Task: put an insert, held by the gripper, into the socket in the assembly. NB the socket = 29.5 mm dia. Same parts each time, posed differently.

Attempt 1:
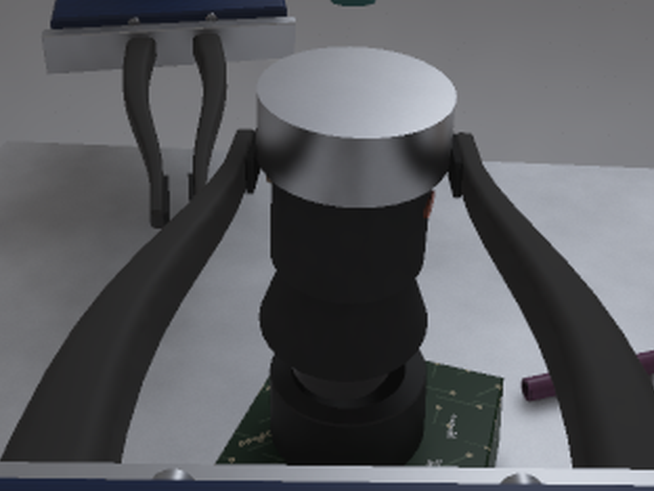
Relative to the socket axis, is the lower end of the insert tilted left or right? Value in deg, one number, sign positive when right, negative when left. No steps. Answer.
-2
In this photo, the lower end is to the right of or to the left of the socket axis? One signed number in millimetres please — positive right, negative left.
-1.9
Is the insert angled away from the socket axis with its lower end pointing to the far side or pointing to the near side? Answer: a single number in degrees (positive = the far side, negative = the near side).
7
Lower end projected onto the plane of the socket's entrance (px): (341, 366)
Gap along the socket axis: 1.8 mm

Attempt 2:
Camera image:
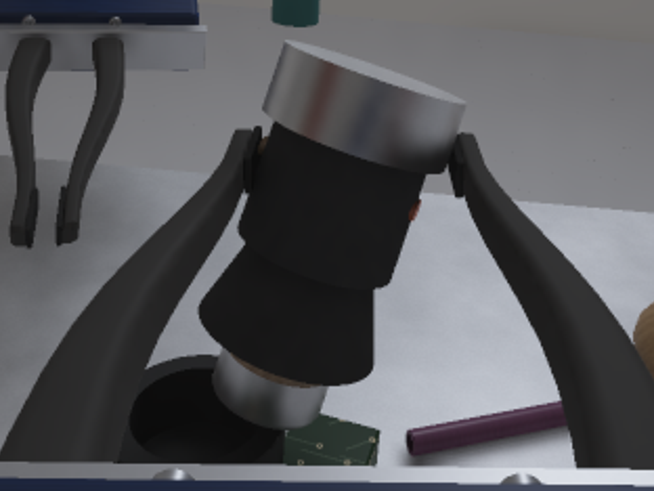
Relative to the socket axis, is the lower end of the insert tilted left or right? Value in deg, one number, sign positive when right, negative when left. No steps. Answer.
-15
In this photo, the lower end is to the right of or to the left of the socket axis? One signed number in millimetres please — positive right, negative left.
15.0
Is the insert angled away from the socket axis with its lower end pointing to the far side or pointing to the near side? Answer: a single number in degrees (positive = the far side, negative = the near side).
-9
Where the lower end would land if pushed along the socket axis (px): (264, 410)
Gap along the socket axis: 3.9 mm

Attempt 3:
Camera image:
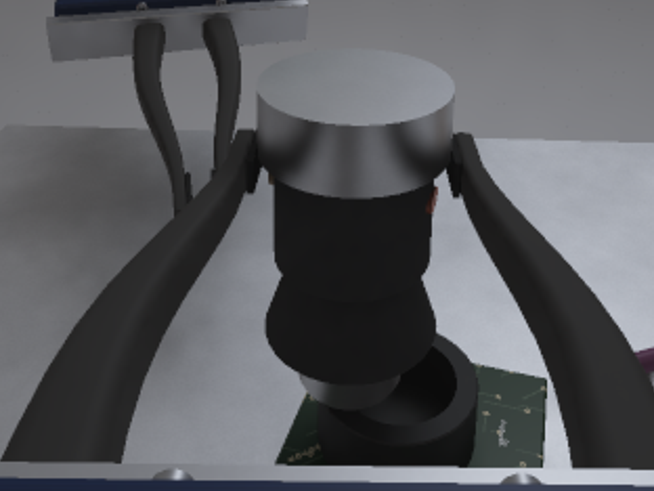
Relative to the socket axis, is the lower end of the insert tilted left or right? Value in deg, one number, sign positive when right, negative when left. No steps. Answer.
0
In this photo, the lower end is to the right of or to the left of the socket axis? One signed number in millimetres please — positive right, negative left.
-12.2
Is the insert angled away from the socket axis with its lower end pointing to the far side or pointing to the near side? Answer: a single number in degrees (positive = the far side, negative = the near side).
0
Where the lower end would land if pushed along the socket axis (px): (349, 376)
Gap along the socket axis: 1.7 mm

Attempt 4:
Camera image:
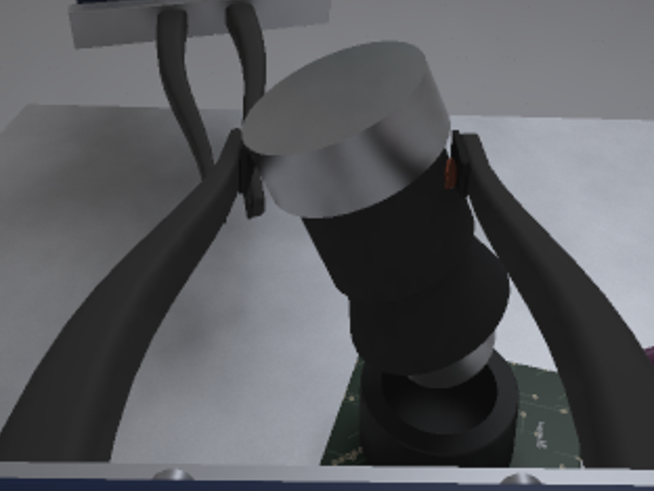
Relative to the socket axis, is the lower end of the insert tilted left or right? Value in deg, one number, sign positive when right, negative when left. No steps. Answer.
22
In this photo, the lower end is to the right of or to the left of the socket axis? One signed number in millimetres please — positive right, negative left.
1.8
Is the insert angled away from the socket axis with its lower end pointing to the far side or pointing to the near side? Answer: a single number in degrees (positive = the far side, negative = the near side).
4
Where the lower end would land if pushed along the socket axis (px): (446, 372)
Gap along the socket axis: 8.6 mm

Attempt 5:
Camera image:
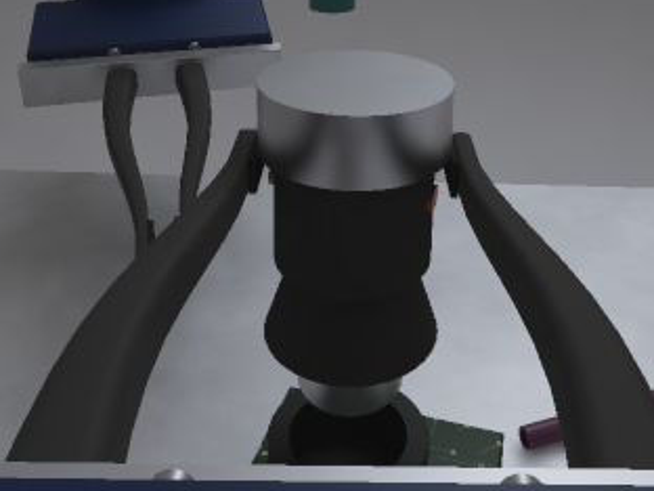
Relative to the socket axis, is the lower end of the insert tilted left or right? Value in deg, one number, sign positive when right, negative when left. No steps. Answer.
0
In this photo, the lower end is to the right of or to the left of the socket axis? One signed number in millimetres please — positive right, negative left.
0.2
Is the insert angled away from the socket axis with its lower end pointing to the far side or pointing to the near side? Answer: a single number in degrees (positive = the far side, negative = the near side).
0
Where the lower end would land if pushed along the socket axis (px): (348, 428)
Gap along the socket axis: 14.6 mm
